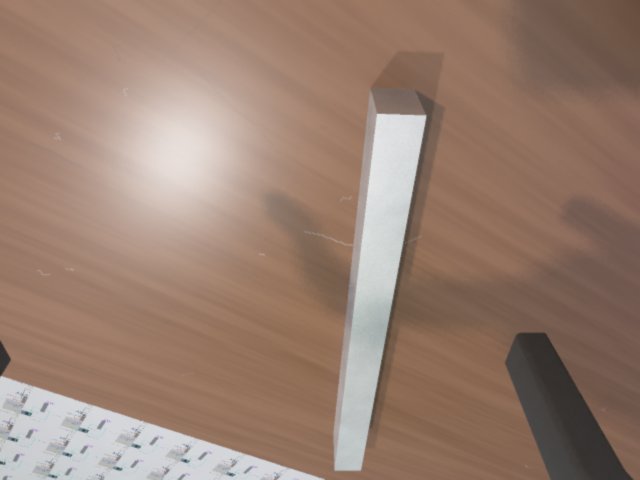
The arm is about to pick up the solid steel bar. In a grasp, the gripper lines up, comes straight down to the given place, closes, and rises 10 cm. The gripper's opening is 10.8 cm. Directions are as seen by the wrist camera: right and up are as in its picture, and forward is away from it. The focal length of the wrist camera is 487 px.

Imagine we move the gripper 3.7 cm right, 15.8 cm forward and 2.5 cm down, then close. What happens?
It's held firmly, and lifts cleanly.

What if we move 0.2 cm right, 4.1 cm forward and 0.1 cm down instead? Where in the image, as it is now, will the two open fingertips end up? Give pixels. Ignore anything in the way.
[102, 317] and [464, 320]

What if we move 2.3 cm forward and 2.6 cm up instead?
[62, 223] and [475, 229]
